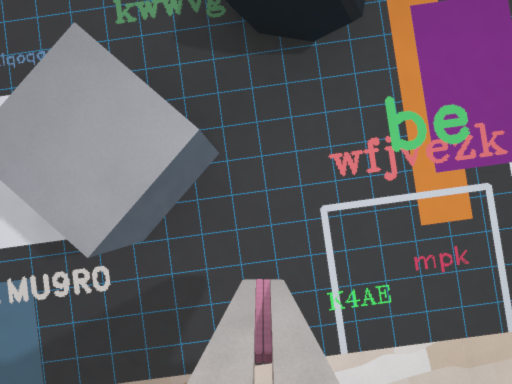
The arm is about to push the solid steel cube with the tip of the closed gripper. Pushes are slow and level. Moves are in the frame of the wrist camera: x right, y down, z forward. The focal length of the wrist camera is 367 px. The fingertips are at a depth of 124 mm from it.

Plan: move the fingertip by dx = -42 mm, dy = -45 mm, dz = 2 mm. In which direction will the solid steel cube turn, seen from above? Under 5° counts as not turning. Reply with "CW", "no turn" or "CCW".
CCW
